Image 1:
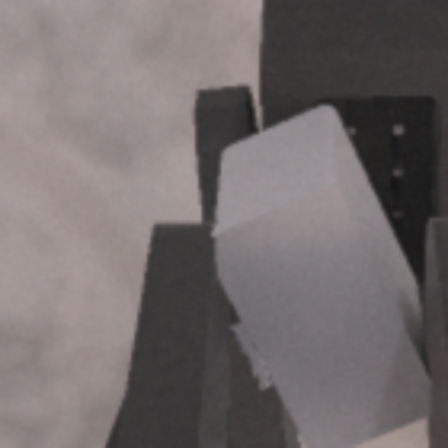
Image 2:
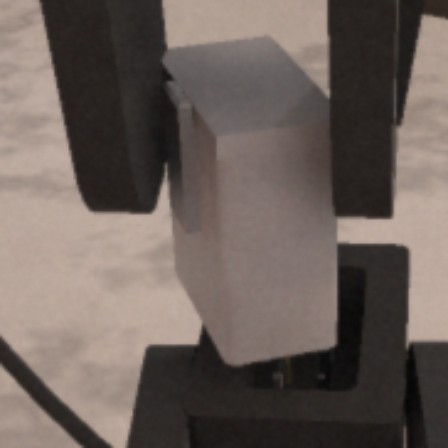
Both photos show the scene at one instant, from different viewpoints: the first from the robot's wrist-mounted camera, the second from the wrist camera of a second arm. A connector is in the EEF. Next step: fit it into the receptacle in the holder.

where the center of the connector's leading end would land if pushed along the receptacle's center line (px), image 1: (320, 210)
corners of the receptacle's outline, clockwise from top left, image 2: (257, 263), (367, 266), (357, 391), (233, 387)

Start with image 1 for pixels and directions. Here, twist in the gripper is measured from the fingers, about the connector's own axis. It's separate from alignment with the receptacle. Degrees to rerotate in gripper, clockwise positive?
+23.6°

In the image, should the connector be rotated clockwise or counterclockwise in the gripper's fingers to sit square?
clockwise
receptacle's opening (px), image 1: (375, 201)
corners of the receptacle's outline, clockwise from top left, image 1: (309, 98), (441, 95), (437, 299), (313, 301)

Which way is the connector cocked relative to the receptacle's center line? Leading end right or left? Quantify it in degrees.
left, 0.6°

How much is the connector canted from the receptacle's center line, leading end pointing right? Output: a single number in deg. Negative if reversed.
-0.6
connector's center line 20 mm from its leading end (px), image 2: (246, 112)
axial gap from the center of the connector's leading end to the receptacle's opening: 2.3 mm
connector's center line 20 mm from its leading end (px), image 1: (324, 313)
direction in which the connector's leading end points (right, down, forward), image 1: [0.00, -0.44, 0.90]
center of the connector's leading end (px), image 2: (252, 308)

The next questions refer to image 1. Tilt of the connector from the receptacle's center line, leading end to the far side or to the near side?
far side

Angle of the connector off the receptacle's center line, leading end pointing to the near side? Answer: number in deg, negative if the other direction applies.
-6.2
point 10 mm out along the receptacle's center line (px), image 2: (301, 238)
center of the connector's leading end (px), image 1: (320, 221)
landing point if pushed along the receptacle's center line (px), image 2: (253, 327)
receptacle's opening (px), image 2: (304, 324)

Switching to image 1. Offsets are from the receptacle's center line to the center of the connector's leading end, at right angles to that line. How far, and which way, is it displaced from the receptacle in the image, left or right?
5.0 mm left

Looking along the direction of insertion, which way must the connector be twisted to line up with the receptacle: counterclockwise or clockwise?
clockwise
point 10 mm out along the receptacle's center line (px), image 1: (379, 254)

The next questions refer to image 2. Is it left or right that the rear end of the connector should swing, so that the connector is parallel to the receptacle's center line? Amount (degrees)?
left, 1.1°
